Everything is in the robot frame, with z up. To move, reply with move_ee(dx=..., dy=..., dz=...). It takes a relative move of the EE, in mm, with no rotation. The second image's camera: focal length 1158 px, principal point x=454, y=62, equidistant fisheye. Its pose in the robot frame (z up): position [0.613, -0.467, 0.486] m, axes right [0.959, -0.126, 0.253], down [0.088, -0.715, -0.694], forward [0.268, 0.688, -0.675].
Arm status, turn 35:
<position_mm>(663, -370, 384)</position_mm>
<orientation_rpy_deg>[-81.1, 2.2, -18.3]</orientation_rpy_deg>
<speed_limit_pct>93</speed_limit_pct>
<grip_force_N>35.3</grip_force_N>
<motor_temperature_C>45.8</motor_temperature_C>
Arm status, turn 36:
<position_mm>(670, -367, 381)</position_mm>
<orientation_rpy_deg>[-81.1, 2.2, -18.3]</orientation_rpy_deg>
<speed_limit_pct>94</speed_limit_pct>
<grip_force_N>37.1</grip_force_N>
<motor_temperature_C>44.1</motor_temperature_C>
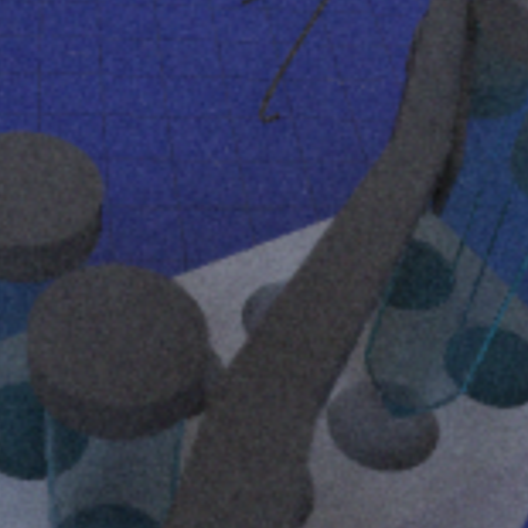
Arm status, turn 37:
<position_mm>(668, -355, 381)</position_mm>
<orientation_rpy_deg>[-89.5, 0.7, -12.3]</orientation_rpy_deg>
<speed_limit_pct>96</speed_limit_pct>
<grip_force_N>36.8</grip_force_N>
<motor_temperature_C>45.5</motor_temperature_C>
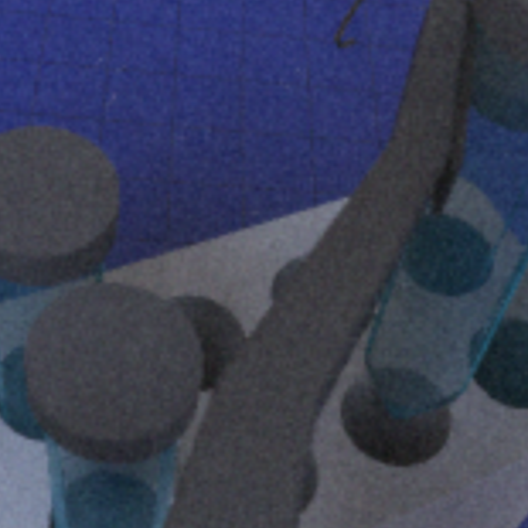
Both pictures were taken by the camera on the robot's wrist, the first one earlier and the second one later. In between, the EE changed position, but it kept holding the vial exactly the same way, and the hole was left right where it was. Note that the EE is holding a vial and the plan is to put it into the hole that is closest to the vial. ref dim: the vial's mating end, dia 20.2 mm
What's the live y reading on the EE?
-355
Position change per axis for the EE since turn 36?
(-2, 12, 0)
